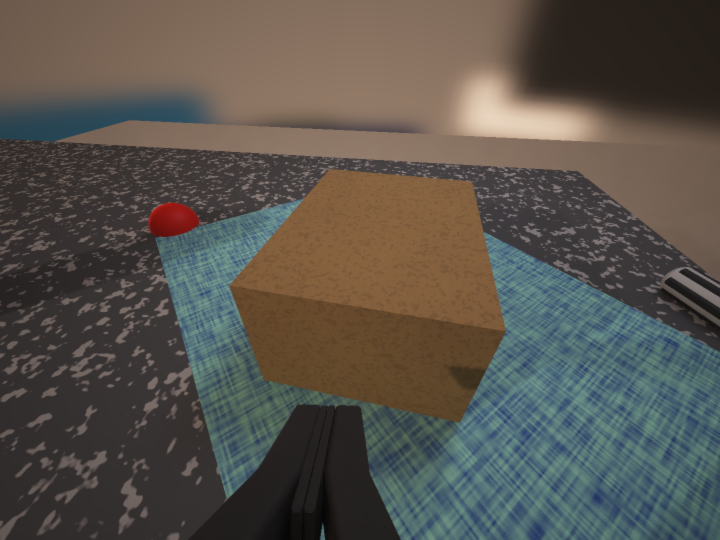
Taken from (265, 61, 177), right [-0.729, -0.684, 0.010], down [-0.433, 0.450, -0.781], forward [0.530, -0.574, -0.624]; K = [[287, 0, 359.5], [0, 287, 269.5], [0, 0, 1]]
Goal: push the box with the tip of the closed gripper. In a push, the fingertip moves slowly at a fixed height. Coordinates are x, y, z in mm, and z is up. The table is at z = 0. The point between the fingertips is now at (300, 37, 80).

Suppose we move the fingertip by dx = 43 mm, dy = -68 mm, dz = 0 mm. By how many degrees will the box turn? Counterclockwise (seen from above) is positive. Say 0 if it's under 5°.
0

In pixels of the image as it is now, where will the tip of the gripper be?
(368, 271)

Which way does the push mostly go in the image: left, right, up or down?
up
